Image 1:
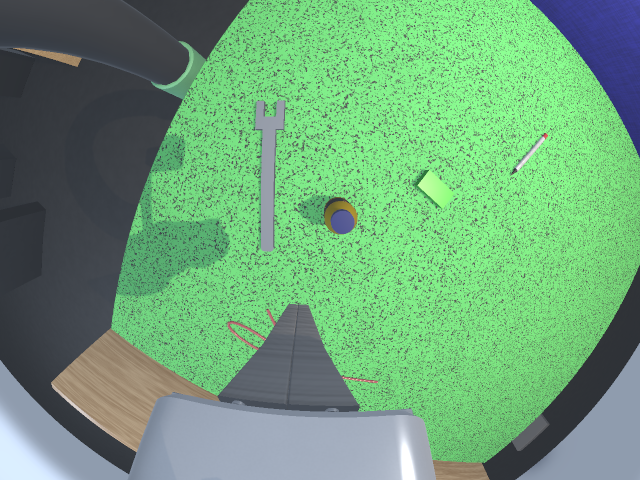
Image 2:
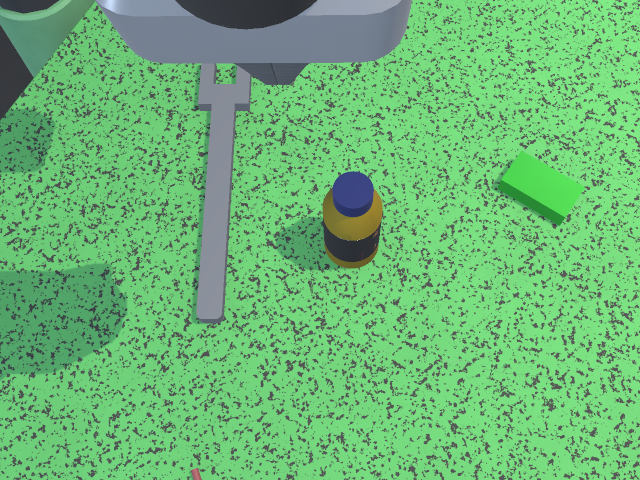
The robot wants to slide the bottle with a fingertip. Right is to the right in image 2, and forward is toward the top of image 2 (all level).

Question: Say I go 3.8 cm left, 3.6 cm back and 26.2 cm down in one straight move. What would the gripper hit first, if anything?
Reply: Nothing
